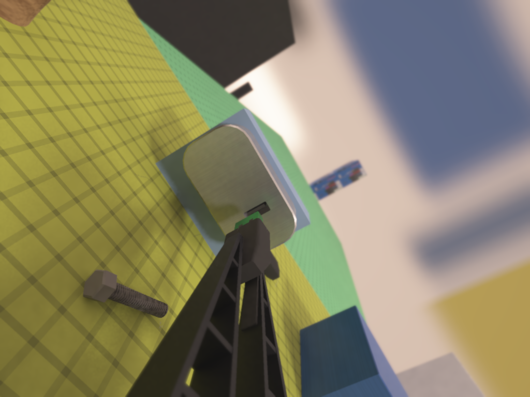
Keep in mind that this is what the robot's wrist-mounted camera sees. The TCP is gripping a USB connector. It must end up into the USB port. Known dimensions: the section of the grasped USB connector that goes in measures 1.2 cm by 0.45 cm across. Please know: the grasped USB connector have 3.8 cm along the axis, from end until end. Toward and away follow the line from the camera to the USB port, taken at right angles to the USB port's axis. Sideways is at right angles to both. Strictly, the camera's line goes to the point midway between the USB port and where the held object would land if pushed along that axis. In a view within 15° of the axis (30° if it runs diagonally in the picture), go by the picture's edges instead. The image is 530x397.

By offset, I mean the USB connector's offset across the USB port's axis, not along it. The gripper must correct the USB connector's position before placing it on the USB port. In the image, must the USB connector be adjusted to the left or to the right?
To the right

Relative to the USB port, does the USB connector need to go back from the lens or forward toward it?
Forward toward the lens, 2 mm.

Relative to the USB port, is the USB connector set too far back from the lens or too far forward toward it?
Too far back from the lens, 2 mm.

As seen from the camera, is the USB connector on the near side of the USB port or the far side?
far

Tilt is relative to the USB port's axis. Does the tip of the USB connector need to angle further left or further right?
Further right

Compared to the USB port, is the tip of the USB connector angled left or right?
Left.

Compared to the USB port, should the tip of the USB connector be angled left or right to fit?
Right.

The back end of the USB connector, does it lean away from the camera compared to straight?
Yes

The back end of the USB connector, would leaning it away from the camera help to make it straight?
No

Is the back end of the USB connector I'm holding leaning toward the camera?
No.
